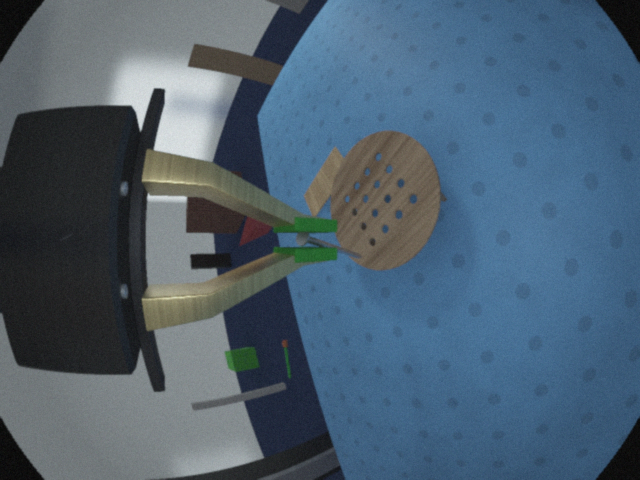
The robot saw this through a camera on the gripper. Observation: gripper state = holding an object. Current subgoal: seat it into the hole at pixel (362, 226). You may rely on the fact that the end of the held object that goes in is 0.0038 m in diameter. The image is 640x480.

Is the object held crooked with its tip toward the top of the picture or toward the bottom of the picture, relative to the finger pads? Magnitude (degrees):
13° down

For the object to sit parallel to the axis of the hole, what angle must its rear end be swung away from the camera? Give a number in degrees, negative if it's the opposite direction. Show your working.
If it were straight, the object would be seen about 44° from end-on
It's seen about 30° from end-on
Its rear end leans 44 - 30 = 14° nearer to the camera, so its tip points further from the camera
Final answer: 14

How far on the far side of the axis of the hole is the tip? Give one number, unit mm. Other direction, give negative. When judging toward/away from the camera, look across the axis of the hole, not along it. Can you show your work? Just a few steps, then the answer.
Tip at (362, 257), hole at (362, 226)
Gap along the axis ≈ 11.1 mm
Pushed straight in, it lands at (372, 256)
Its miss has a component of 9.5 px nearer to the camera
Scale that way ≈ 0.96 px/mm
Offset = 9.5 / 0.96 = 9.9 mm
Final answer: -9.9

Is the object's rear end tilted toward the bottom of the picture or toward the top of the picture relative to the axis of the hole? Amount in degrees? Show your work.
Tip at (362, 257)
50 mm back along its center line: (317, 242)
If it were straight, that would be at (301, 261)
The difference has a component of 19.3 px toward the top of the picture
At about 1.79 px/mm, that's 19.3 / 1.79 = 10.8 mm
Its rear end leans asin(10.8 / 50) = 12° that way, so its tip points toward the bottom of the picture
Final answer: 12° up

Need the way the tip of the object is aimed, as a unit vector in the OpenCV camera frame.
[0.62, 0.22, 0.75]

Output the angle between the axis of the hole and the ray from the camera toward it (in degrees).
44

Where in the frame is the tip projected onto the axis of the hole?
(352, 226)
